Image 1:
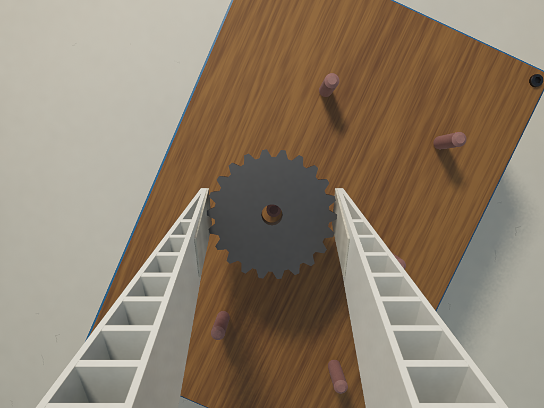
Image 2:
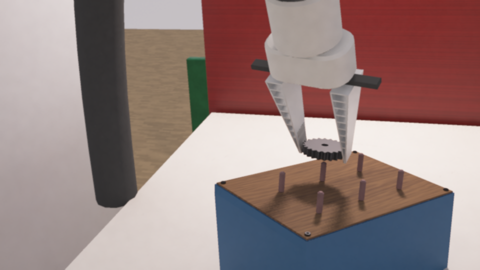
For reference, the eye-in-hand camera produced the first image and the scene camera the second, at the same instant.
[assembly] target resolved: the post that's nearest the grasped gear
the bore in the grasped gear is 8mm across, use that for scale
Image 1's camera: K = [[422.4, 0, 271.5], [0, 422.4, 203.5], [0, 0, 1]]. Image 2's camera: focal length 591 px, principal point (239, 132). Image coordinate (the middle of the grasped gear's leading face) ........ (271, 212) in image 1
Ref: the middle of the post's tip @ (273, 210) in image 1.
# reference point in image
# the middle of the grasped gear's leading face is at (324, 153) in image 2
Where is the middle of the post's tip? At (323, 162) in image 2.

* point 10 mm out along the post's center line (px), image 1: (273, 212)
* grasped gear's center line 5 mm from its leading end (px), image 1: (271, 213)
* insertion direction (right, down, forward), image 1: [0.00, -0.07, 1.00]
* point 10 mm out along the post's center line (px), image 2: (324, 153)
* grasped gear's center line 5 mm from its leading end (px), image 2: (324, 148)
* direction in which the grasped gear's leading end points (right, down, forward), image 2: [-0.04, 0.95, 0.31]
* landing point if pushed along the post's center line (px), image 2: (323, 162)
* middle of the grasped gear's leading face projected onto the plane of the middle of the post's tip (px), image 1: (271, 210)
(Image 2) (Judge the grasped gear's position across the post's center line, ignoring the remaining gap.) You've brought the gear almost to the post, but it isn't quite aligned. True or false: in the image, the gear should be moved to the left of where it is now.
False
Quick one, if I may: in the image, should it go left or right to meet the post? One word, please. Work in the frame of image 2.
right
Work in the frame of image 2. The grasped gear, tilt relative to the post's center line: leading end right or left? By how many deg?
0.0°
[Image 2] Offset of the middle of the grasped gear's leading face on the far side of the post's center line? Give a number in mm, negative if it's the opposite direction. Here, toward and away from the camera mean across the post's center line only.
0.2
